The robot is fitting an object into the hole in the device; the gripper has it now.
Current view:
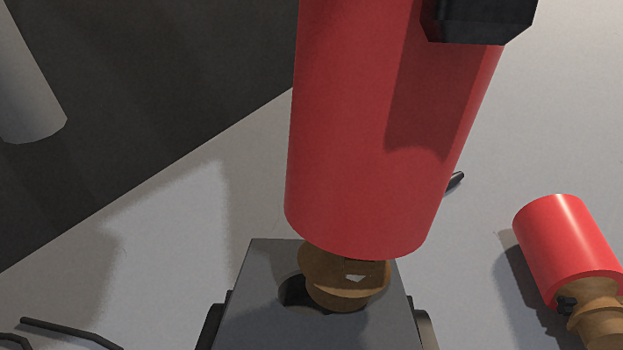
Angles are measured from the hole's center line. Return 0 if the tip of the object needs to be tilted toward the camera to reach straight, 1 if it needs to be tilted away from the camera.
0
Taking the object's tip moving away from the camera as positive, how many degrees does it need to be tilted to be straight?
-9°
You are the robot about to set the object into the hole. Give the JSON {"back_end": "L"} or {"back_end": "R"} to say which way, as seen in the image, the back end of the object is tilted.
{"back_end": "R"}
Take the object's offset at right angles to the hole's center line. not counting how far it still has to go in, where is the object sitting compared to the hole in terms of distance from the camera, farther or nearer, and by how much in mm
nearer, 1 mm
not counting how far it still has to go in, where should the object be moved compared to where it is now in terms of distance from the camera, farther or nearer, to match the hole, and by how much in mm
farther, 1 mm
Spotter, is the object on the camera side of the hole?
Yes
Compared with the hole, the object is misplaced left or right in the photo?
Right
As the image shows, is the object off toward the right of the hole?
Yes
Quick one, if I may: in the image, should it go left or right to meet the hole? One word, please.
left
